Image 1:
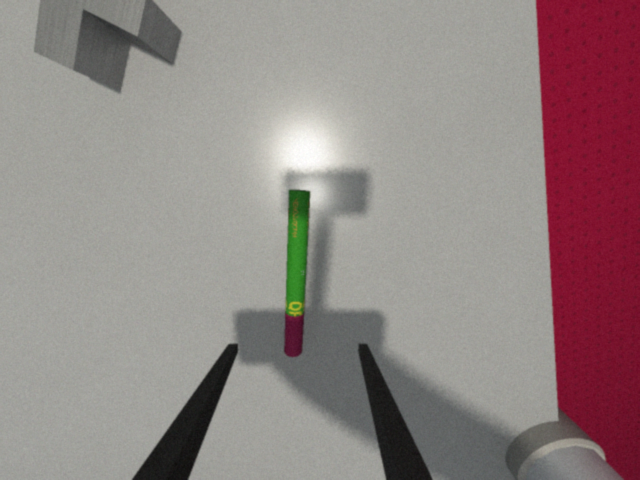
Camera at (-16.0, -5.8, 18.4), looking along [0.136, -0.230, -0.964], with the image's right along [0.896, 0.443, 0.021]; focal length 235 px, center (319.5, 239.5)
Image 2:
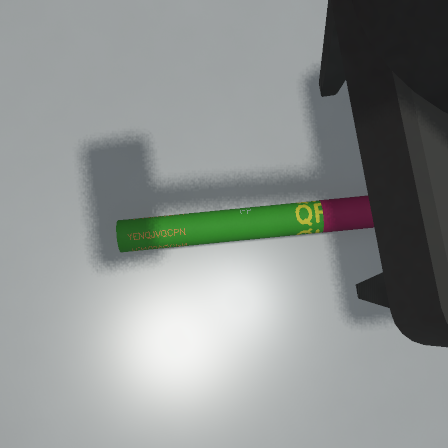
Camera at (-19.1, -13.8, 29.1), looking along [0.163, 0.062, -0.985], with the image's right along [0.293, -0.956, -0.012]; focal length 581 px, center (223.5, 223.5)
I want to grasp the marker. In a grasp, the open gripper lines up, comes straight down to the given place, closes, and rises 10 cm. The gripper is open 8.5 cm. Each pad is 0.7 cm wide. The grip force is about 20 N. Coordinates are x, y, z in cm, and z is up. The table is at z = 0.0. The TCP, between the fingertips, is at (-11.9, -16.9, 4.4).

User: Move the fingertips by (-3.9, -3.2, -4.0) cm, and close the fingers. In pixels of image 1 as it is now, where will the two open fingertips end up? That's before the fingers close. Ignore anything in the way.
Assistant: (196, 326) and (294, 327)

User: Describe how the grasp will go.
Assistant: A finger hits the marker on the way in.

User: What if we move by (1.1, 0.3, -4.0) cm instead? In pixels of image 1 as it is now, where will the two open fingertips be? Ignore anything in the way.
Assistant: (265, 315) and (362, 316)

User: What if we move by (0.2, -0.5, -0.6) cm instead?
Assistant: (240, 347) and (355, 347)

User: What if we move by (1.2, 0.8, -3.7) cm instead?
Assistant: (268, 314) and (367, 315)

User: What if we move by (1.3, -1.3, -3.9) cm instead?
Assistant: (261, 331) and (356, 332)

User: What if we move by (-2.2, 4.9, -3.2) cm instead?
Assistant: (247, 259) and (356, 261)

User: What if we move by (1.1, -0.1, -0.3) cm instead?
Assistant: (252, 350) and (369, 350)

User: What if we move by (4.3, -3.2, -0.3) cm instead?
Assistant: (276, 395) and (386, 395)

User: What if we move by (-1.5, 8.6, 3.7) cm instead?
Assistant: (250, 248) and (433, 251)
